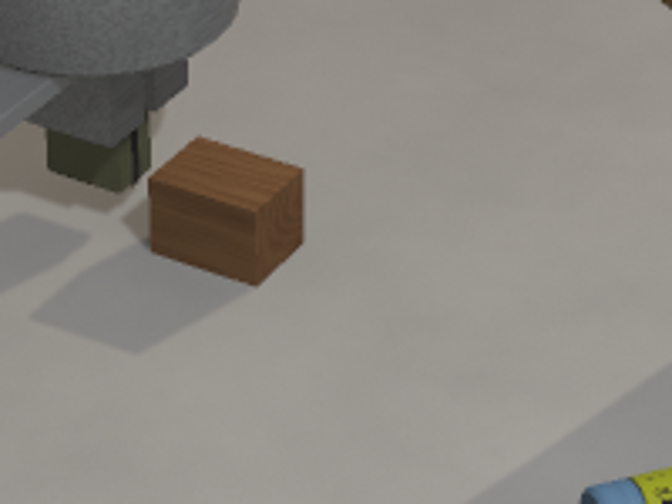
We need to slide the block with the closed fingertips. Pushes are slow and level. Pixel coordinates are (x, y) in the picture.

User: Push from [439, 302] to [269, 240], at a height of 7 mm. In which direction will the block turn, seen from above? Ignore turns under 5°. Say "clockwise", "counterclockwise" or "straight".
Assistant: straight
